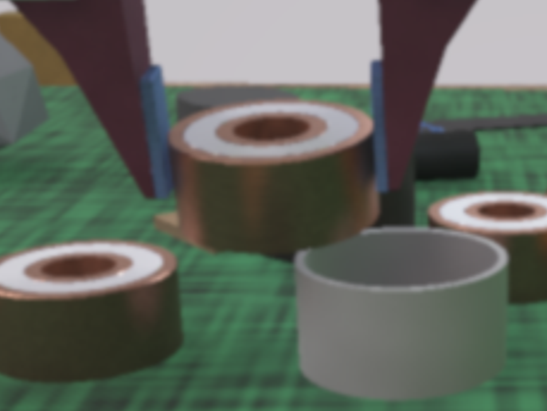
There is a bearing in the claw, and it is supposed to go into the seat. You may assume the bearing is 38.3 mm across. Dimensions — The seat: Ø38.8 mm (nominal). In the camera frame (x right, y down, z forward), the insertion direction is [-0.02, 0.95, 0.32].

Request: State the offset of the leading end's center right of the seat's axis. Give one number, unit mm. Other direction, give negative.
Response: -23.4
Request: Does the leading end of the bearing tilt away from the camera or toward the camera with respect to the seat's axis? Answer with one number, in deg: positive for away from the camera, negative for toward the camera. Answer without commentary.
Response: 7
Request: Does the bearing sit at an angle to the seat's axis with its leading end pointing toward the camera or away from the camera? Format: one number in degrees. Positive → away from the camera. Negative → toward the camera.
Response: 7
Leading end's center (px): x=280, y=214
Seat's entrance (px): x=402, y=256
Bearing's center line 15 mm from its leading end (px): x=273, y=140
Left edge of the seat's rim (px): x=303, y=259
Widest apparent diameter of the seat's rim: 195 px
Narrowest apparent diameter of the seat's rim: 57 px
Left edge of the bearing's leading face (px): x=179, y=220
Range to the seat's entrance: 24.2 cm
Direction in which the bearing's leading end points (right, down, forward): [-0.01, 0.90, 0.43]
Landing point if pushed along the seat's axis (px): x=282, y=258
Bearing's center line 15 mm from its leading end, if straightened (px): x=276, y=138
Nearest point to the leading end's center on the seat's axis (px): x=401, y=213
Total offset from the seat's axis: 23.4 mm
